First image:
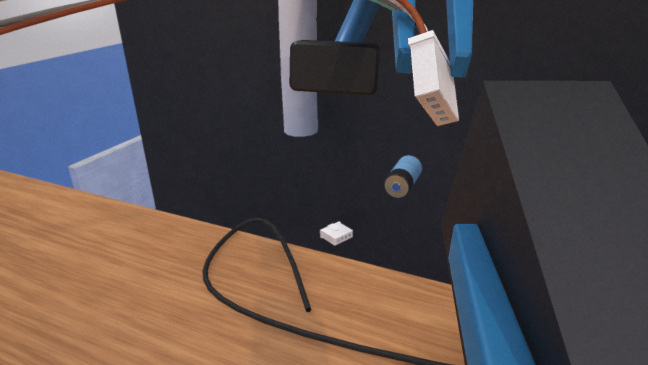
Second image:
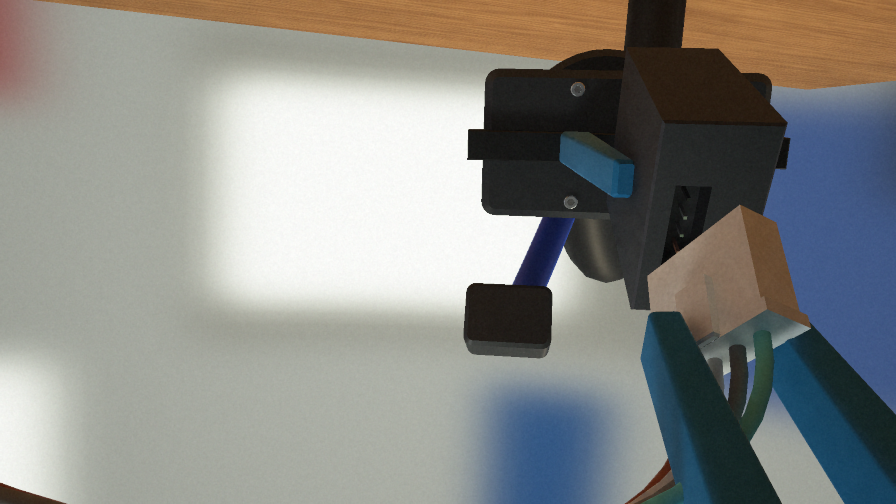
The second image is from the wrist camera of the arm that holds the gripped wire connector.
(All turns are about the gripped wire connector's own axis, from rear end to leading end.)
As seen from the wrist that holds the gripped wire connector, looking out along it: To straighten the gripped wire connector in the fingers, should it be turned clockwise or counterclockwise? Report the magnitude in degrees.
26° counterclockwise

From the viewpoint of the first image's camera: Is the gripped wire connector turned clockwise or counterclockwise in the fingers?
Counterclockwise
